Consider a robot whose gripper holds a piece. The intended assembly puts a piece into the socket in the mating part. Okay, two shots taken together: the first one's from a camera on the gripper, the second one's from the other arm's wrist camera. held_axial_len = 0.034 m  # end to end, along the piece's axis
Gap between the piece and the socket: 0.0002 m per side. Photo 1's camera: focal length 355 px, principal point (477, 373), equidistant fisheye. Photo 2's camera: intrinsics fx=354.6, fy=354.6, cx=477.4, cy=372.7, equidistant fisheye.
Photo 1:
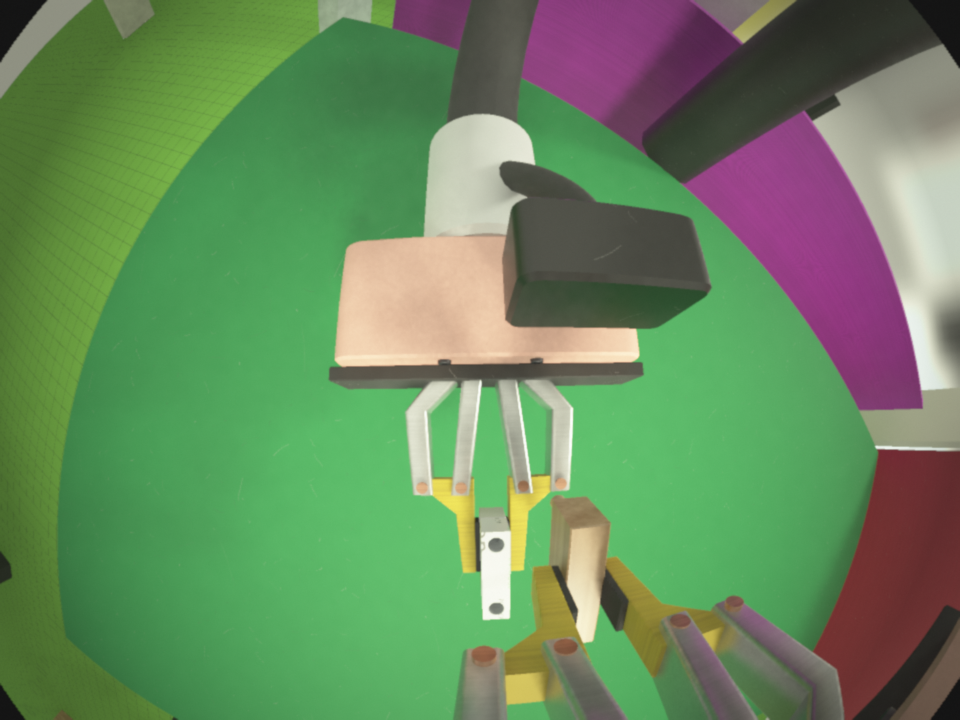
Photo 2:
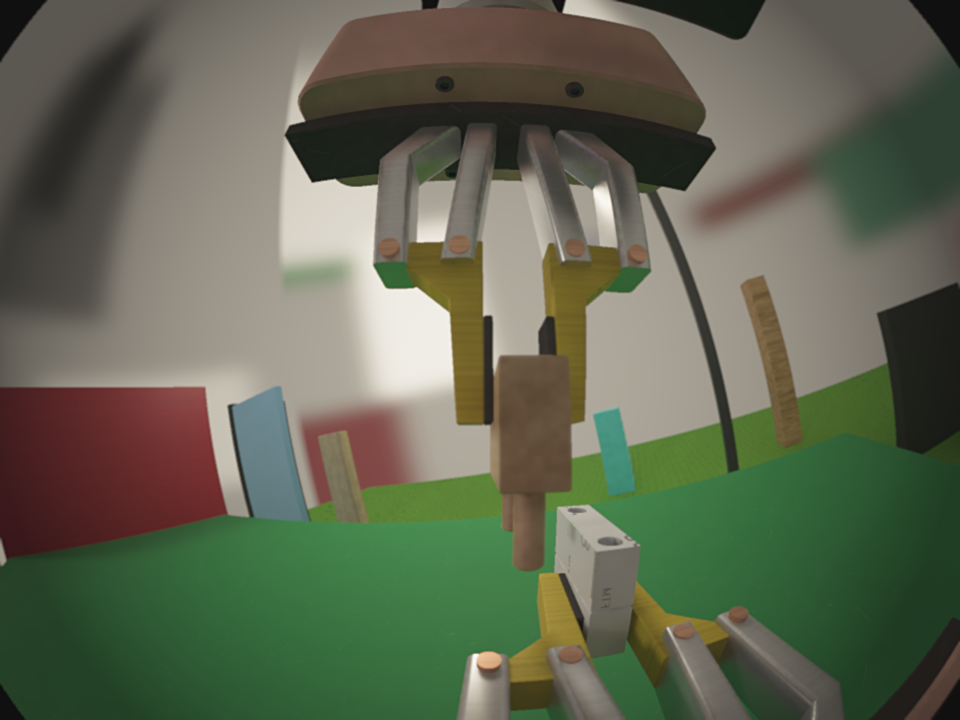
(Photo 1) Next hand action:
Swing the piece's tail end 5° towards the camera, pivoting on its leading end. Move the piece 24.5 mm left and 8.7 mm away from the camera. Then push it straight in.

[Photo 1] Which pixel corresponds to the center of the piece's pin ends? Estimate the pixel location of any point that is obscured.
(555, 537)

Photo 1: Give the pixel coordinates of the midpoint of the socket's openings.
(496, 578)

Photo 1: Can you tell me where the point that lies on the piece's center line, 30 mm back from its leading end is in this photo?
(579, 584)

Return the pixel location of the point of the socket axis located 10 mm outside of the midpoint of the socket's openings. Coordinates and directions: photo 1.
(498, 592)

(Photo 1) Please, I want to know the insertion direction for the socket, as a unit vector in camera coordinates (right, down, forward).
[-0.03, 0.07, 1.00]

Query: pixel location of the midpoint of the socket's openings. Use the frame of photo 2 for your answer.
(591, 523)

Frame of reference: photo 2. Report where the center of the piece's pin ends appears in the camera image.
(519, 545)

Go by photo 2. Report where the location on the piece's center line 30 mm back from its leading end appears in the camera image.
(519, 399)

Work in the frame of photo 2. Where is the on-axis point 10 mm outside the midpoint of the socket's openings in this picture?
(593, 486)

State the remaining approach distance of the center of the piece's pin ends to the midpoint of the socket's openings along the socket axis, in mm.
1.5 mm

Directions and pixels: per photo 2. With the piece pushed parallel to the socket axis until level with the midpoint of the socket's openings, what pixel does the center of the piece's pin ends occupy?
(519, 552)

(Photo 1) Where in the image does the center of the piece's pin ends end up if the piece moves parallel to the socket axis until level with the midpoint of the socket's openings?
(554, 535)

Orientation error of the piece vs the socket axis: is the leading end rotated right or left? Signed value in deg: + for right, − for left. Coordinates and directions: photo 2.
1
